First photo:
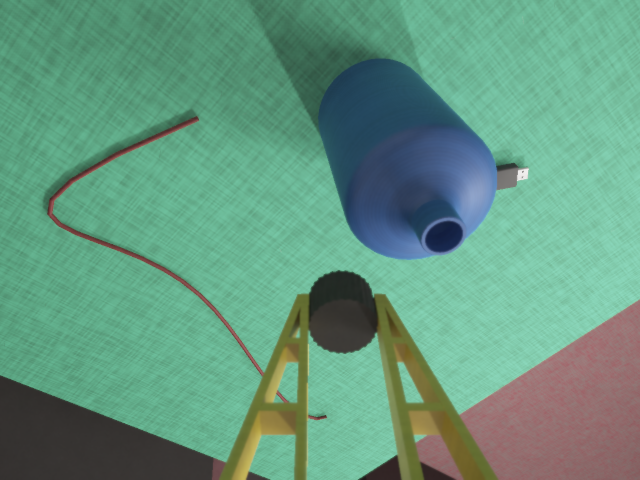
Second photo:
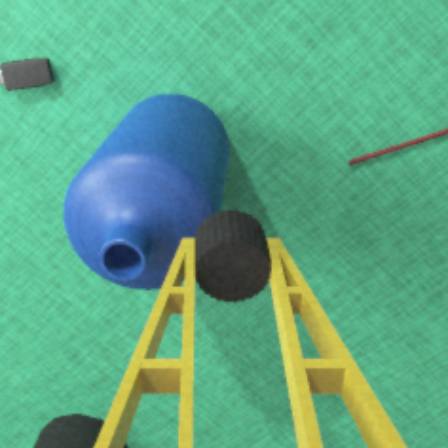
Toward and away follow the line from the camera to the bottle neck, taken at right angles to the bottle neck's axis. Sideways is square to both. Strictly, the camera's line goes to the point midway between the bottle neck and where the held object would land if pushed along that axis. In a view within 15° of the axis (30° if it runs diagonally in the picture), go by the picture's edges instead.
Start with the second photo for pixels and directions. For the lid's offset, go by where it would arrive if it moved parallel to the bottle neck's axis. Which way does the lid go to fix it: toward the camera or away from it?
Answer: Away from the camera, 24.5 mm.
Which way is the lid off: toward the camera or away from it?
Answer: Toward the camera, 24.5 mm.
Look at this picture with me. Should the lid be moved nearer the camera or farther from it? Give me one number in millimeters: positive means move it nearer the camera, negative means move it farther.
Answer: -24.5 mm
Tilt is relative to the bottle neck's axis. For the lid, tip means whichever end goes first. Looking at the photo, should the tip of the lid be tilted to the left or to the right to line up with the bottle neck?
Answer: To the right.
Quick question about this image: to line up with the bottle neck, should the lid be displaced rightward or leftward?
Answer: It should be displaced leftward.
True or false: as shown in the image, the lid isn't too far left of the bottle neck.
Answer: True
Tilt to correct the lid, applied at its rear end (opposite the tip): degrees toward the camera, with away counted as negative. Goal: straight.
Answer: 4.3°
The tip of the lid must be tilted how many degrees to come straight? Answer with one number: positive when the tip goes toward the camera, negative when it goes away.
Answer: -4.3°
